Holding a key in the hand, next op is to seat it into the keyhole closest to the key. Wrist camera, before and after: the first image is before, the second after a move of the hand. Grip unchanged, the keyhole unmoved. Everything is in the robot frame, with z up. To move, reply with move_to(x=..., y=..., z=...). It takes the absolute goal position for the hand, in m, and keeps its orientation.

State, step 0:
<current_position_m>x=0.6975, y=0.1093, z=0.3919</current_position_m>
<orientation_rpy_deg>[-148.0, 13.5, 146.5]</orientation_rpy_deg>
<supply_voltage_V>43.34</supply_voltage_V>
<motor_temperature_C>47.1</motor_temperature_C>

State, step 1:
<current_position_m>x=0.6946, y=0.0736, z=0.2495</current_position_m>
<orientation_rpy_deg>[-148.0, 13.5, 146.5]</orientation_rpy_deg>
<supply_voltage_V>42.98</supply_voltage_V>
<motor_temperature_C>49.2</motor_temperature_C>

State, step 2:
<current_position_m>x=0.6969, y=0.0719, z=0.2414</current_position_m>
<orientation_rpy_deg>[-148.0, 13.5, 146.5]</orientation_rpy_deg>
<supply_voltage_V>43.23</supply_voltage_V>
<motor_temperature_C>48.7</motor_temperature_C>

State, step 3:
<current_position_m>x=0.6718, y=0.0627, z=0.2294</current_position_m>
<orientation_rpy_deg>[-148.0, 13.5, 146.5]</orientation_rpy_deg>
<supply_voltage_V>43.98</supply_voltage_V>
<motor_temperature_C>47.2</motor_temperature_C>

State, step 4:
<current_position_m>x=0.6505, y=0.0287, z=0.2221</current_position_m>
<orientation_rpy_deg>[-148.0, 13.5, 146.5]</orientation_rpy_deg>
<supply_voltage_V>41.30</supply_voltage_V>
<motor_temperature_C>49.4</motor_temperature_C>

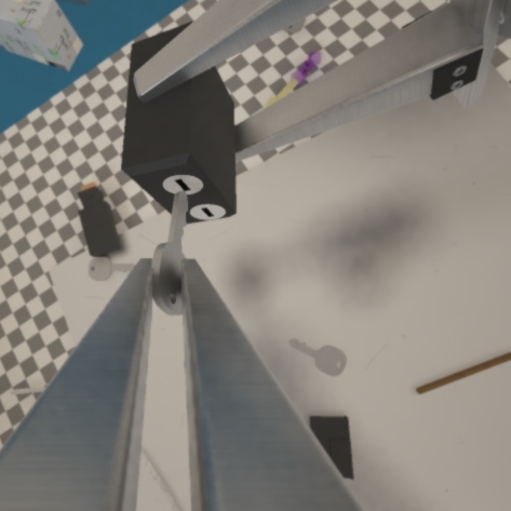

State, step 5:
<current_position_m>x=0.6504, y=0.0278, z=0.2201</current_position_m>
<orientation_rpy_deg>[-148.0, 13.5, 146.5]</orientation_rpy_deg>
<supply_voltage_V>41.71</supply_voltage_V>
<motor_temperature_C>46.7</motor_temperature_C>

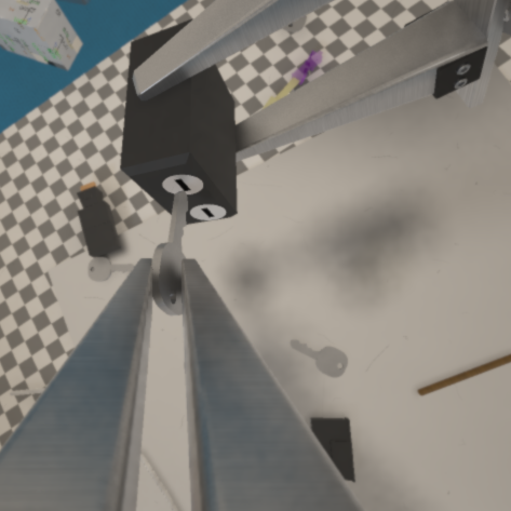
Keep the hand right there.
move_to(x=0.6504, y=0.0278, z=0.2201)
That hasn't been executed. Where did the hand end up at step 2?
x=0.6969, y=0.0719, z=0.2414
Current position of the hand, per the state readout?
x=0.6504, y=0.0278, z=0.2201
